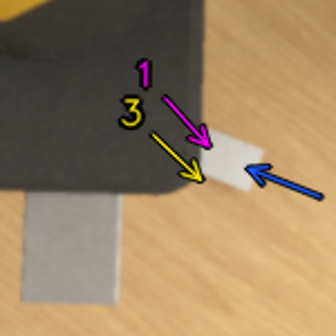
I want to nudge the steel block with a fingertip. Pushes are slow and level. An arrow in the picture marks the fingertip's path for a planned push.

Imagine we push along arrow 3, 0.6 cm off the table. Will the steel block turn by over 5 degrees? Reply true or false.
true
